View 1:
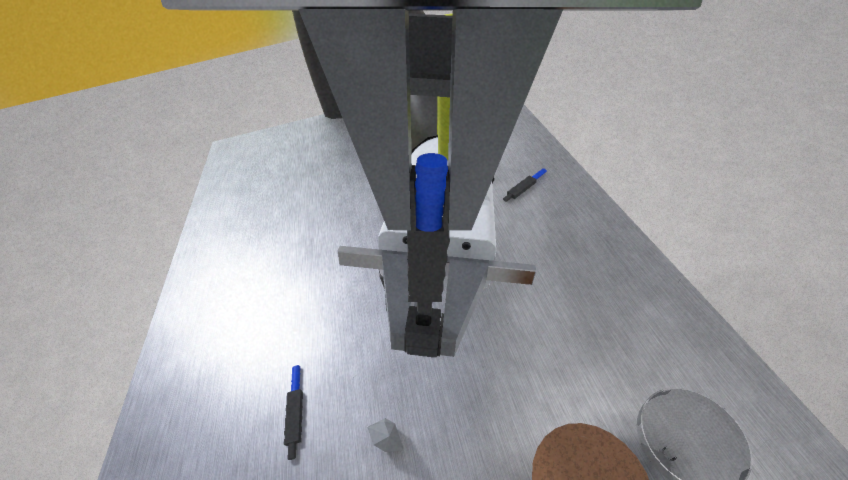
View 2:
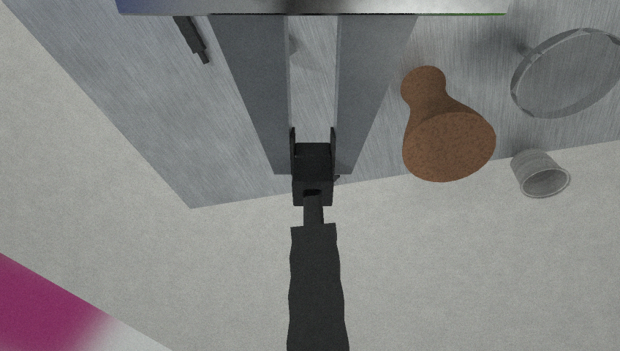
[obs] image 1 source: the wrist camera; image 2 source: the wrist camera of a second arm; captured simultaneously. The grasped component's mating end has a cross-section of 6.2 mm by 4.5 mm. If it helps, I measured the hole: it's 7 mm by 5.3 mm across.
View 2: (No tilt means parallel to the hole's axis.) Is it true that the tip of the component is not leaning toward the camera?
No

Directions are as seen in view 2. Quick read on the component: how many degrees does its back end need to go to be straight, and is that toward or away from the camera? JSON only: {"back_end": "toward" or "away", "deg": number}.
{"back_end": "toward", "deg": 3}

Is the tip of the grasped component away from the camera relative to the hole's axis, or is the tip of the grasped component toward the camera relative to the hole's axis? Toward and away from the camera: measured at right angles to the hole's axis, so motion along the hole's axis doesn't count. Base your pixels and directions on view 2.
toward

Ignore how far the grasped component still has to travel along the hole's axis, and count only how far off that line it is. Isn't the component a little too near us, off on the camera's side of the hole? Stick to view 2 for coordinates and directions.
Yes

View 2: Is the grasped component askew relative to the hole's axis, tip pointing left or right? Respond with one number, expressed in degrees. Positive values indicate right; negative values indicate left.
-2

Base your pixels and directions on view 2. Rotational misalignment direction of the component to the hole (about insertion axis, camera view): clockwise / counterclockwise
counterclockwise

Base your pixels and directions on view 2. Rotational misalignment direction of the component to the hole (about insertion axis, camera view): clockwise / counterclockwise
counterclockwise
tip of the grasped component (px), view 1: (424, 308)
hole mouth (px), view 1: (423, 320)
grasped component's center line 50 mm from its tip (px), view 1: (428, 236)
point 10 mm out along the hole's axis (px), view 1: (423, 308)
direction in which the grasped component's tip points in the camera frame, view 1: [-0.03, 0.62, 0.79]
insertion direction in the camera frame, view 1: [-0.01, 0.66, 0.75]
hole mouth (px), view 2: (312, 194)
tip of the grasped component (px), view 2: (312, 199)
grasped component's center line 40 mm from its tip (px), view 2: (318, 337)
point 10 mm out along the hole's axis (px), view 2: (312, 216)
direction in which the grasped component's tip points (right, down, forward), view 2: [-0.03, -0.70, 0.71]
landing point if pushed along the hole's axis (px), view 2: (312, 189)
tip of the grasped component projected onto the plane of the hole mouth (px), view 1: (424, 314)
